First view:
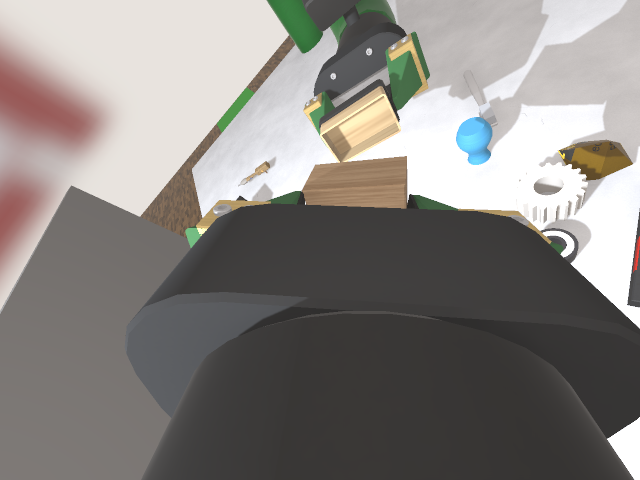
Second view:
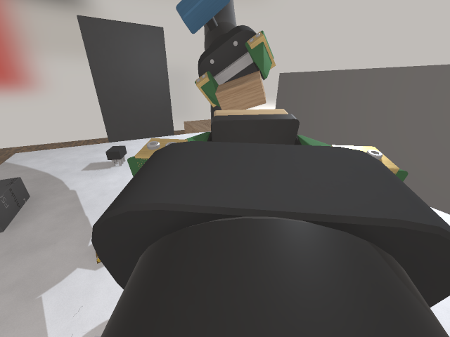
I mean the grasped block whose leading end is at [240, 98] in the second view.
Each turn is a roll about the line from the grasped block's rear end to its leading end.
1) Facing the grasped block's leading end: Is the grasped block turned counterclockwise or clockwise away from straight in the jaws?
clockwise
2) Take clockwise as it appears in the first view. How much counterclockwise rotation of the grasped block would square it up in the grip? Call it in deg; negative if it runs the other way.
-12
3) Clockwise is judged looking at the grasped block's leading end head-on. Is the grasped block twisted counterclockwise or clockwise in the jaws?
clockwise
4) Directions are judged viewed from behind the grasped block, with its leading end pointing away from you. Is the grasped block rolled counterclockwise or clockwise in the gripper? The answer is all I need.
counterclockwise
